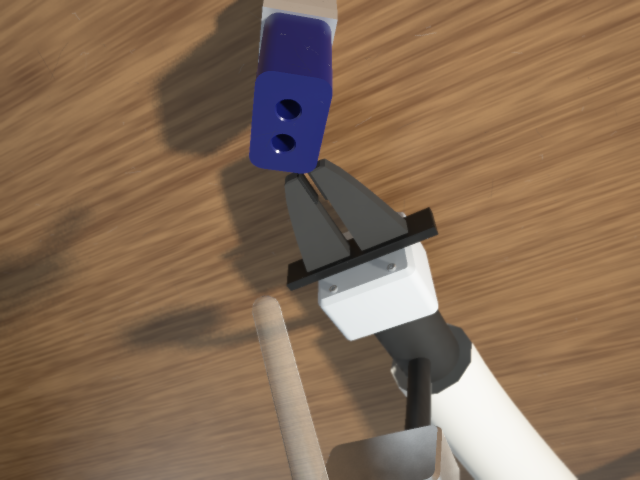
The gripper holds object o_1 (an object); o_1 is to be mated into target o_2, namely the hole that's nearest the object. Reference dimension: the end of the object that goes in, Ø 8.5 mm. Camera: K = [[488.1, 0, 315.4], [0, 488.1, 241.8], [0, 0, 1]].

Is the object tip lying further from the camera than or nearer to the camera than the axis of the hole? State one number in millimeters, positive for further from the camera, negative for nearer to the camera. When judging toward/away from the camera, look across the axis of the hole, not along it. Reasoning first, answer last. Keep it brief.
Tip at (263, 298), hole at (283, 144)
Gap along the axis ≈ 76.0 mm
Pushed straight in, it lands at (277, 139)
Its miss has a component of 4.2 px nearer to the camera
Scale that way ≈ 1.93 px/mm
Offset = 4.2 / 1.93 = 2.2 mm
Final answer: -2.2
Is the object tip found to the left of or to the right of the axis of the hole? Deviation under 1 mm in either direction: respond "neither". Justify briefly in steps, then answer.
Tip at (263, 298), hole at (283, 144)
Gap along the axis ≈ 76.0 mm
Pushed straight in, it lands at (277, 139)
Its miss has a component of 5.8 px to the left
Scale that way ≈ 2.46 px/mm
Offset = 5.8 / 2.46 = 2.4 mm
Final answer: Left
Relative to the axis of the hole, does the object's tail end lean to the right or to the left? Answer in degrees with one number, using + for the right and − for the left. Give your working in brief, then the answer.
Tip at (263, 298)
50 mm back along its center line: (306, 464)
If it were straight, that would be at (247, 472)
The difference has a component of 58.6 px to the right
At about 4.09 px/mm, that's 58.6 / 4.09 = 14.3 mm
Its tail end leans asin(14.3 / 50) = 17° that way, so its tip points to the left
Final answer: +17
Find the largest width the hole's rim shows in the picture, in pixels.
23 px
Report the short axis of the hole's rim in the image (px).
18 px
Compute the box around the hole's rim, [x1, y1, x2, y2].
[271, 135, 294, 152]
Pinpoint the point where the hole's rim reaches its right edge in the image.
(294, 145)
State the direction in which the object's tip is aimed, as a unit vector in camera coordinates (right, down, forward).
[-0.28, -0.75, 0.60]
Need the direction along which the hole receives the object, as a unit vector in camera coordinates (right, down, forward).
[0.01, -0.78, 0.63]
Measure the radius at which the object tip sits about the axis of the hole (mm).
3.2 mm
